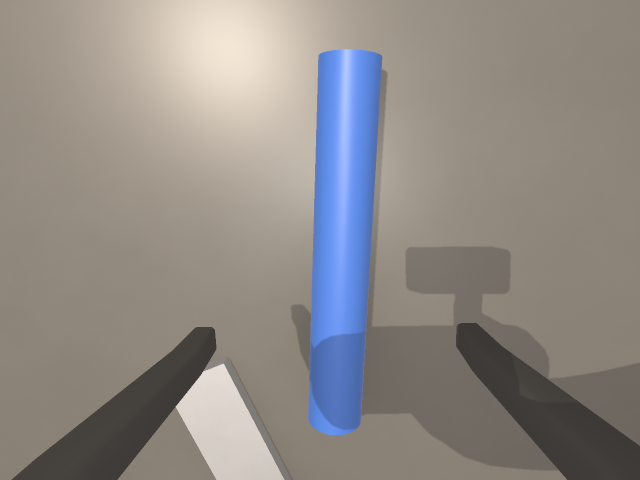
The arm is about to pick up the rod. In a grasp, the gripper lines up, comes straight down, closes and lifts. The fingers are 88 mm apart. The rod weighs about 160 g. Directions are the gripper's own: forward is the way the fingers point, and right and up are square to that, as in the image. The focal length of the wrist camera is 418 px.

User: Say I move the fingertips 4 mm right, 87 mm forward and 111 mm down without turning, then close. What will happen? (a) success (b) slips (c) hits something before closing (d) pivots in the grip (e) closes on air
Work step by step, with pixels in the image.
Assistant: Open fingertips: (274, 442) and (415, 441)
Their height above the table: 19 mm
Way in: clear.
Between the pads: nothing. They close 10 mm to the side of it.
Answer: e

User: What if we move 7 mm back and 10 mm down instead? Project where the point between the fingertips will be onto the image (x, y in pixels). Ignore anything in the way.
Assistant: (335, 372)

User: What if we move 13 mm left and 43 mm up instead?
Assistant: (295, 223)
